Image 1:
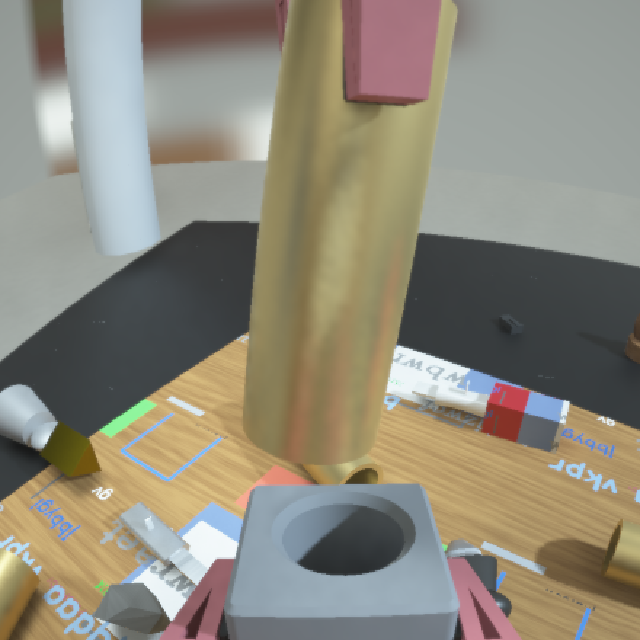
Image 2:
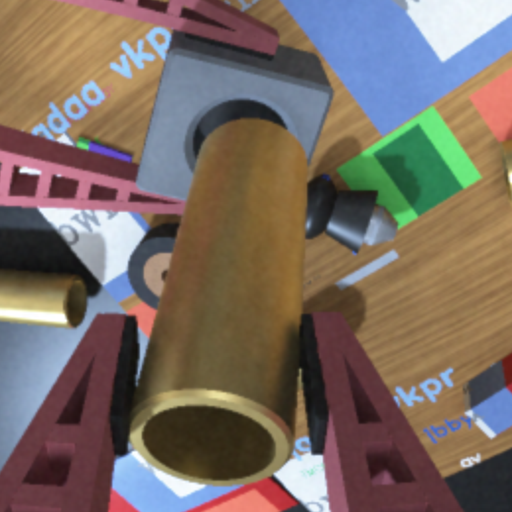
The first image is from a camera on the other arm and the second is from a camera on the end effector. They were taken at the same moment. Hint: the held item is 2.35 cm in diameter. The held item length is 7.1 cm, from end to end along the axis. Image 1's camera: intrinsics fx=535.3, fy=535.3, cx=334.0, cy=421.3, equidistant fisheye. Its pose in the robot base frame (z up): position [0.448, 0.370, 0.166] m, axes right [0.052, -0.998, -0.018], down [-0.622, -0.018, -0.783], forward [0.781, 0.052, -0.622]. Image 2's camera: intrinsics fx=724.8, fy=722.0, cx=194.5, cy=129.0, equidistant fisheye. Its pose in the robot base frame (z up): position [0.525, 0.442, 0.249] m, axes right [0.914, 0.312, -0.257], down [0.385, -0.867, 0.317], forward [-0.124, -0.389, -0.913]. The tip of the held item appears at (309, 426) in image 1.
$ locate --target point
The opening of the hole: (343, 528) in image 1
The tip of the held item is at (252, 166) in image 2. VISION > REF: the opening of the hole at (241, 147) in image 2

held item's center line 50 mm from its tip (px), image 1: (354, 126)
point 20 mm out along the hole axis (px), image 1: (343, 435)
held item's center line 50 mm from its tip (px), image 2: (226, 338)
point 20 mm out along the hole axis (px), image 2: (244, 186)
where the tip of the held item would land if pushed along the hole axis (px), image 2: (248, 125)
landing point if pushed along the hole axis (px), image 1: (312, 529)
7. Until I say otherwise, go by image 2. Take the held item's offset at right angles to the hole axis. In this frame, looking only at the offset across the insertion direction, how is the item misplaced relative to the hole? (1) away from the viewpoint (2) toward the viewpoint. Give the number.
2
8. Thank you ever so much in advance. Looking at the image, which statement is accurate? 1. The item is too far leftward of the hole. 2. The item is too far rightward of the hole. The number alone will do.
2
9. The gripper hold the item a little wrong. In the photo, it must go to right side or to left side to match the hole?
Left side
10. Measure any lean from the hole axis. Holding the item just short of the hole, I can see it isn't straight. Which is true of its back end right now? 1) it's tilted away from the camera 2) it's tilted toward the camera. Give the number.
1
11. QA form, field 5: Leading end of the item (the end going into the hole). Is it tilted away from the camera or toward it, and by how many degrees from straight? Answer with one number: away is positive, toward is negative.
-6°
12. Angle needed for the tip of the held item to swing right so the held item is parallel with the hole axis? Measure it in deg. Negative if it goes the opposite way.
-8
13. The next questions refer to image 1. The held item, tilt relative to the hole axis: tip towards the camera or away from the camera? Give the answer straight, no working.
away
